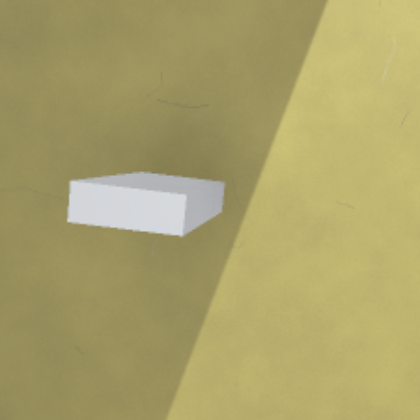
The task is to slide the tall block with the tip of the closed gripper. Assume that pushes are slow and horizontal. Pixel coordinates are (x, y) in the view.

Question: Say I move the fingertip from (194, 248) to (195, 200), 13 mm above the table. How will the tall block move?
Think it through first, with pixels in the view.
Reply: In the view, it goes mostly up.
The center of mass is at (158, 198). Projected to the push's height, it's at (174, 194).
The push's line passes right of the center of mass.
Pushing up, right of the center of mass, turns it counterclockwise.
Answer: It slides, and turns counterclockwise by about 30° (seen from above).
